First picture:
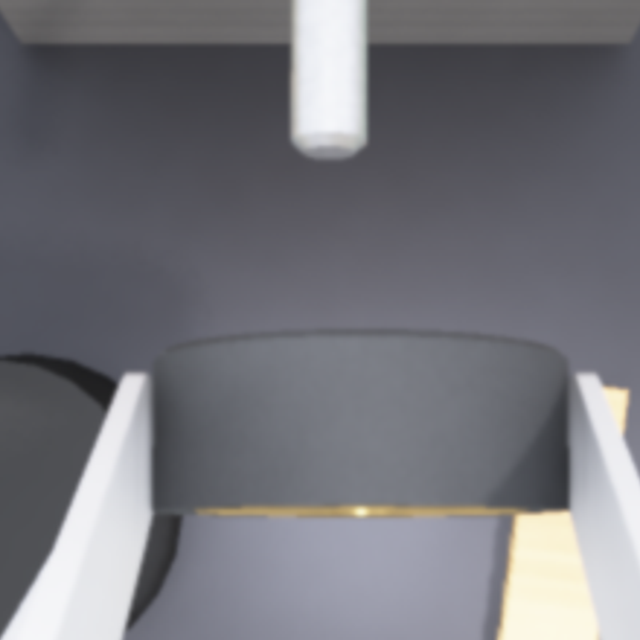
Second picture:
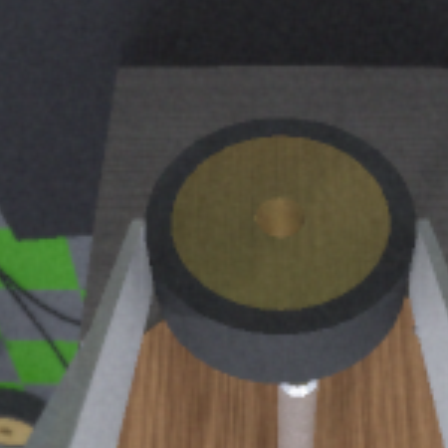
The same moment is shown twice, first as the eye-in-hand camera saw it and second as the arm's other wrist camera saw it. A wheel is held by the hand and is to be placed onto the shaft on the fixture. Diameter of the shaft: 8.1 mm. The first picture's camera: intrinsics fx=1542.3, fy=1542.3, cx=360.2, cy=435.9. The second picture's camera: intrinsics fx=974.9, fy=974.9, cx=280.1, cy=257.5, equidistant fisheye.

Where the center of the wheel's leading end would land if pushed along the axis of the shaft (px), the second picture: (280, 333)
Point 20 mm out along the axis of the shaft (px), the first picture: (328, 337)
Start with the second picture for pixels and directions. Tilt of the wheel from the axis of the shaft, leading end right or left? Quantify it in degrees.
0.0°
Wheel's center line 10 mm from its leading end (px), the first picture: (360, 446)
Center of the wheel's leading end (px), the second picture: (280, 274)
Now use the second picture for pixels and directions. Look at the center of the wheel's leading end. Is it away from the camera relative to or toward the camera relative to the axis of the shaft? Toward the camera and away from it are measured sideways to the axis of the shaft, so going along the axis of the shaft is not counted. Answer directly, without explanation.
Away
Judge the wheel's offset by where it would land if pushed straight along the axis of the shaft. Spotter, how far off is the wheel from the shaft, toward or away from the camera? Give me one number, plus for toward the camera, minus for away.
-9 mm
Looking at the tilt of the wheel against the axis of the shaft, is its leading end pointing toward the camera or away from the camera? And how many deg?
0.0°
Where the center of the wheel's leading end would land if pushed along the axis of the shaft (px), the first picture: (360, 174)
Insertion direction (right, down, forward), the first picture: [0.00, -1.00, 0.08]
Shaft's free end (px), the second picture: (297, 374)
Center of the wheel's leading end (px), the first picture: (360, 357)
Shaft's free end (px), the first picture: (329, 152)
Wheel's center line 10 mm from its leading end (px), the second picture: (280, 242)
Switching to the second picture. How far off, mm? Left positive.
4 mm
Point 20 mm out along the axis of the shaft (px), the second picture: (299, 321)
